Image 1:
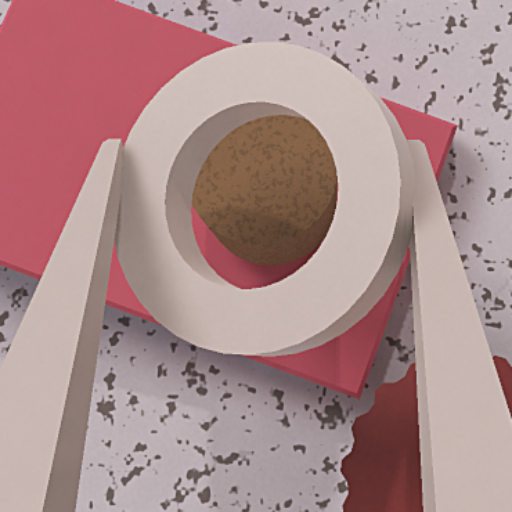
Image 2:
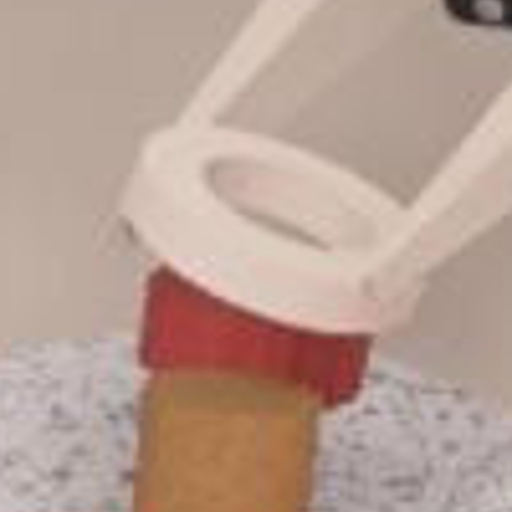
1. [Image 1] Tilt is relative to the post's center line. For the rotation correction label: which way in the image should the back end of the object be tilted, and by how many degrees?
Right, 21.1°

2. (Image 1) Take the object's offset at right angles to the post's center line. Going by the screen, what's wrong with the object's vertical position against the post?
It's low

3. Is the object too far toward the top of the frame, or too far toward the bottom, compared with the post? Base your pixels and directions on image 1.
Too far toward the bottom

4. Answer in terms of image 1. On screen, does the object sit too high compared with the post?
No

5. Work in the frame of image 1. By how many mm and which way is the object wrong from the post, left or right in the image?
2.9 mm right
